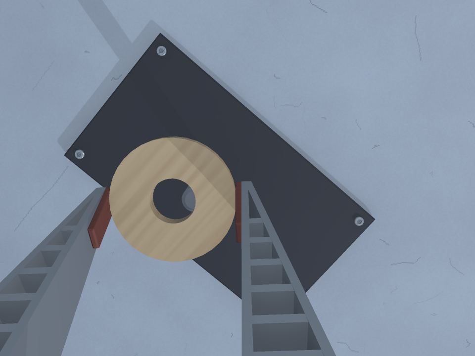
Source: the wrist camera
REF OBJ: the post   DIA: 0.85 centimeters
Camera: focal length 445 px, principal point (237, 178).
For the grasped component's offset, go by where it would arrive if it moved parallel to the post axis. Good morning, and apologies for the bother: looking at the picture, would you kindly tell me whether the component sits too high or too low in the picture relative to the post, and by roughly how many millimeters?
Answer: Too high, by 2.2 mm
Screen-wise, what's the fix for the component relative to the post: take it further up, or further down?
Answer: Take it further down on the screen.
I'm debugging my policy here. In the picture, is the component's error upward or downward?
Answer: Upward
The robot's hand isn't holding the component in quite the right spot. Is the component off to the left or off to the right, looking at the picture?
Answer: It's off to the left.
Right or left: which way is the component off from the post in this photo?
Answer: It's off to the left.
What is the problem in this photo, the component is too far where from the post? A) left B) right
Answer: A
